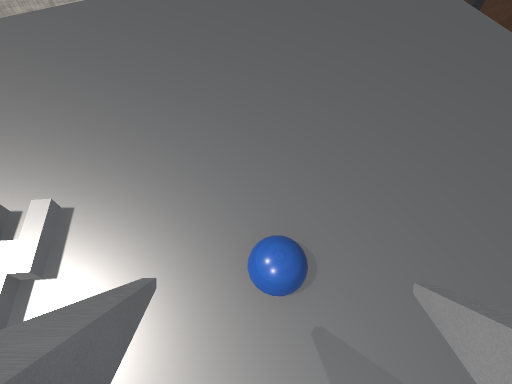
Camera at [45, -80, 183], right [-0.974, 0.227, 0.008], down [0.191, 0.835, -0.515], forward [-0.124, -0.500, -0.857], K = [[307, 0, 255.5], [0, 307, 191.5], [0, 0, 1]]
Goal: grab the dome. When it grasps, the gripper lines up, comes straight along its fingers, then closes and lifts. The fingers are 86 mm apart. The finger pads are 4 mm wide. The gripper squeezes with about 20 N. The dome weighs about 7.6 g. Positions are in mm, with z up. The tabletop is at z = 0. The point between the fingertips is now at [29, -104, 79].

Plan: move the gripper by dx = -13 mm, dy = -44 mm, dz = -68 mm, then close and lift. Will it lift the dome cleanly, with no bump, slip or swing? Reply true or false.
false
